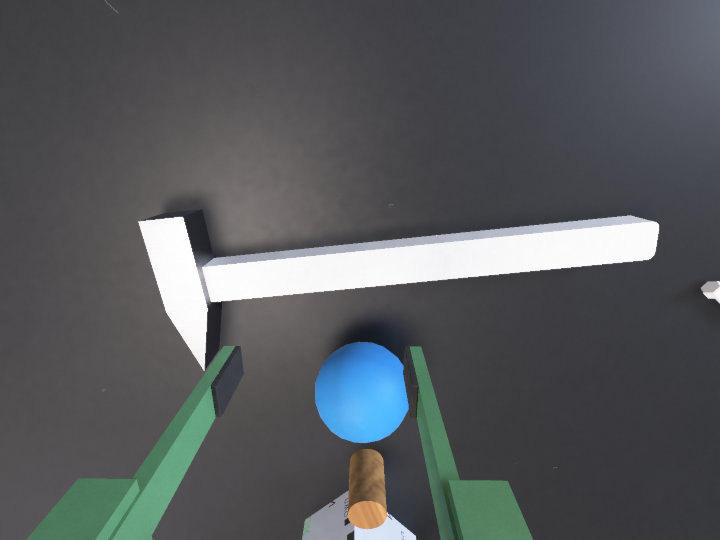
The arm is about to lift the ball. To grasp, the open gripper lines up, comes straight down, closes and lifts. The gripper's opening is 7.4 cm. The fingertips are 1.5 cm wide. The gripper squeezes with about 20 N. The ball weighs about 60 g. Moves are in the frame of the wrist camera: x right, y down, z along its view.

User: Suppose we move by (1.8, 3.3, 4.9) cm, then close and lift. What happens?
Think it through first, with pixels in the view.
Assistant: Open fingertips: (299, 395) and (424, 396)
Their height above the table: 3.3 cm
Way in: clear.
The fingers overlap it by 2.4 cm from their tips.
Width at the pads: 5.5 cm
Once gripped, the pads press on it about 10° from head-on.
Weight: about 60 g
Center of mass: (362, 390), 0.1 cm horizontally from the middle of where it's gripped
The pads can hold that.
Answer: It's held firmly, and lifts cleanly.

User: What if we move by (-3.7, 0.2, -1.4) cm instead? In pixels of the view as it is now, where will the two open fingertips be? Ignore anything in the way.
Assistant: (144, 372) and (320, 373)
